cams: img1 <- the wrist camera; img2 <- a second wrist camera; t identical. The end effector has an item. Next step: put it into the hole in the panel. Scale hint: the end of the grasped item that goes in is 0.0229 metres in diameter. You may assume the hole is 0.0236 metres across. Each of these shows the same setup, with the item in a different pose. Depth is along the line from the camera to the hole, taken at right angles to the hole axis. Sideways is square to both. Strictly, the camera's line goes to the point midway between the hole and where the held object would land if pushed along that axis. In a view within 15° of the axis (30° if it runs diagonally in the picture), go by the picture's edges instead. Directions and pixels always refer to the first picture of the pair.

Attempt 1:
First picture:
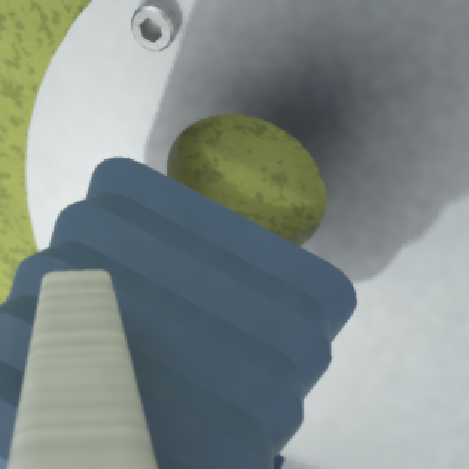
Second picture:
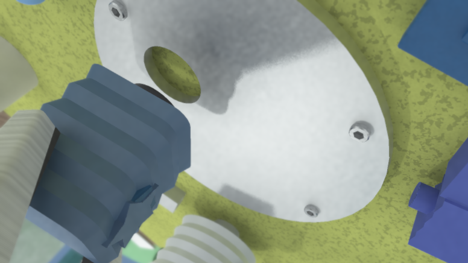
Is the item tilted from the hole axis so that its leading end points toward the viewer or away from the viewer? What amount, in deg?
toward, 2 degrees

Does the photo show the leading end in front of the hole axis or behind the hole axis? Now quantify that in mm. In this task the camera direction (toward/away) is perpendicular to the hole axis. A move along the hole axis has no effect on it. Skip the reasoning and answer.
behind, 5.2 mm

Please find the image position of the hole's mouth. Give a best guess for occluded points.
(243, 188)

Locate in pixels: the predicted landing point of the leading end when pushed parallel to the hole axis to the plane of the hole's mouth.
(240, 220)

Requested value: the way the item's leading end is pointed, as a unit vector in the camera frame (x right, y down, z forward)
[0.47, -0.71, 0.53]

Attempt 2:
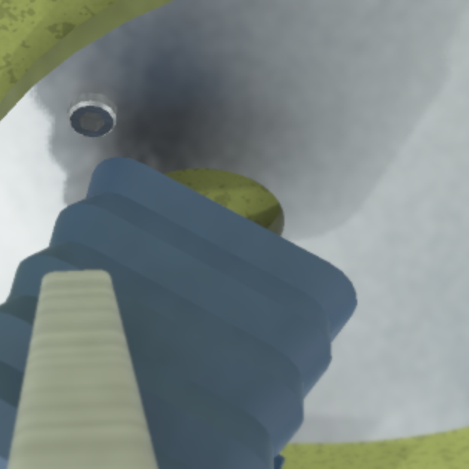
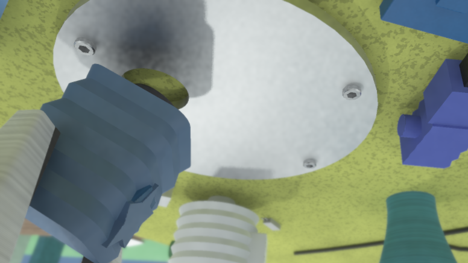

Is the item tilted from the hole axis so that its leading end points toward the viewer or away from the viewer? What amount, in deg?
away, 10 degrees

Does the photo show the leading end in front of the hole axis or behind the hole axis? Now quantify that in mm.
behind, 0.9 mm

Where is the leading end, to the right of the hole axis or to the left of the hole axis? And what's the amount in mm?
right, 1.8 mm

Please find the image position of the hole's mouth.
(199, 225)

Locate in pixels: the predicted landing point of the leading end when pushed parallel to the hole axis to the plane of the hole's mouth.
(211, 229)

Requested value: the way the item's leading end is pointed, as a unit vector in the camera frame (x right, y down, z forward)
[0.47, -0.71, 0.53]

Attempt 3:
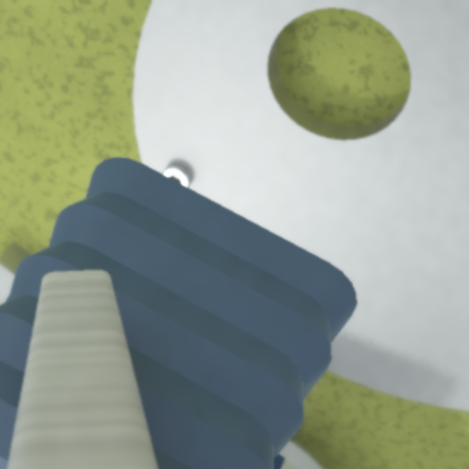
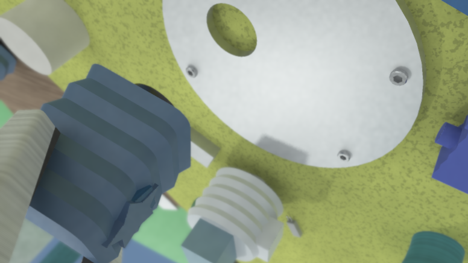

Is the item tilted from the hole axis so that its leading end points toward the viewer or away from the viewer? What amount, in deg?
0 degrees

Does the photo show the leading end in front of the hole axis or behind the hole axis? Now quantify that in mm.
behind, 3.5 mm

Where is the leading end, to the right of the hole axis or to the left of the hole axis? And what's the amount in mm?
left, 1.1 mm

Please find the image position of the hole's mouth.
(336, 77)

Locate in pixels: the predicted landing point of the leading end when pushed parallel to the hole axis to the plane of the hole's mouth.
(320, 90)

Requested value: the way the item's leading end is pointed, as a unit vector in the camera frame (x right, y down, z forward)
[0.47, -0.71, 0.53]

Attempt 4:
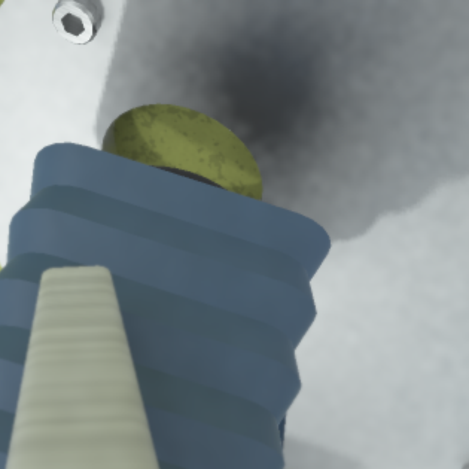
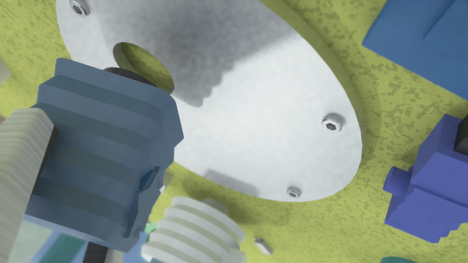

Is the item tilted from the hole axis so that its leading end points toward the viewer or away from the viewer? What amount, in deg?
toward, 5 degrees

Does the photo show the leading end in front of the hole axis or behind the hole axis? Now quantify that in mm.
in front, 0.6 mm

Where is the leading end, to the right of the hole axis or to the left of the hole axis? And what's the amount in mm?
right, 2.0 mm

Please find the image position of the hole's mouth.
(179, 174)

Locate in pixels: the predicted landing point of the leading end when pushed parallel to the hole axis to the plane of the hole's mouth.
(193, 178)

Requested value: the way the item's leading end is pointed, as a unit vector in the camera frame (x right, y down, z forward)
[0.28, -0.87, 0.40]

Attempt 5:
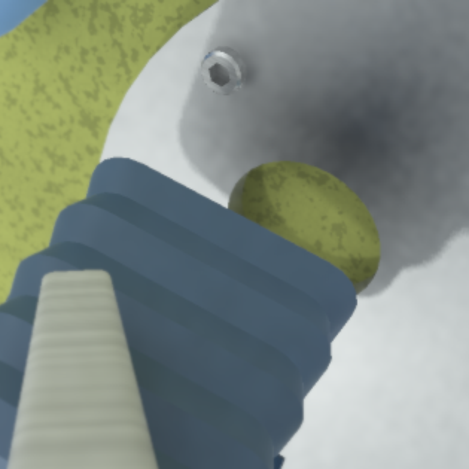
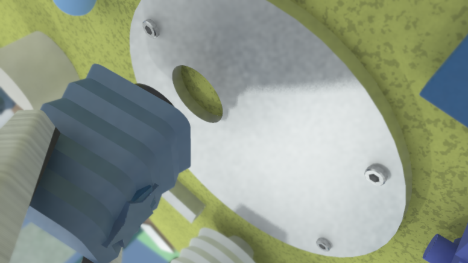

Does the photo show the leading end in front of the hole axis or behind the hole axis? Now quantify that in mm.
behind, 3.4 mm

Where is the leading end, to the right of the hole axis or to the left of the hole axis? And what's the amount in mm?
left, 6.3 mm

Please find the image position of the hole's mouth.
(300, 235)

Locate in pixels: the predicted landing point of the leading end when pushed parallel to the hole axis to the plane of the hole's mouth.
(255, 220)

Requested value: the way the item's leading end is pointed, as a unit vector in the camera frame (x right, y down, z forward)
[0.47, -0.71, 0.53]

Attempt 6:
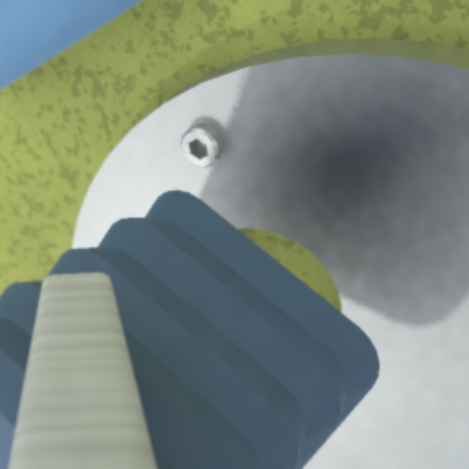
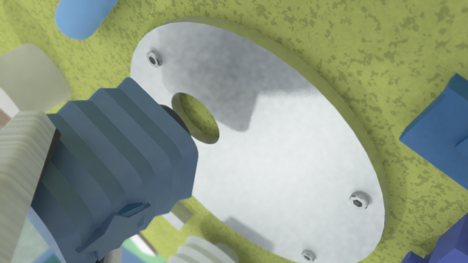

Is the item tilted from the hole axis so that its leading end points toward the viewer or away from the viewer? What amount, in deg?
away, 4 degrees

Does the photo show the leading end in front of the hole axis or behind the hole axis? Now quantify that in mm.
in front, 4.9 mm

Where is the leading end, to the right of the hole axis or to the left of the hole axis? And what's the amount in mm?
right, 0.8 mm

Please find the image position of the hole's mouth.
(267, 294)

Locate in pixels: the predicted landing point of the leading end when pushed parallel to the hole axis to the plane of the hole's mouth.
(286, 278)

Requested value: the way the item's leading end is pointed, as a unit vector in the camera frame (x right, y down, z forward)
[0.66, -0.48, 0.58]
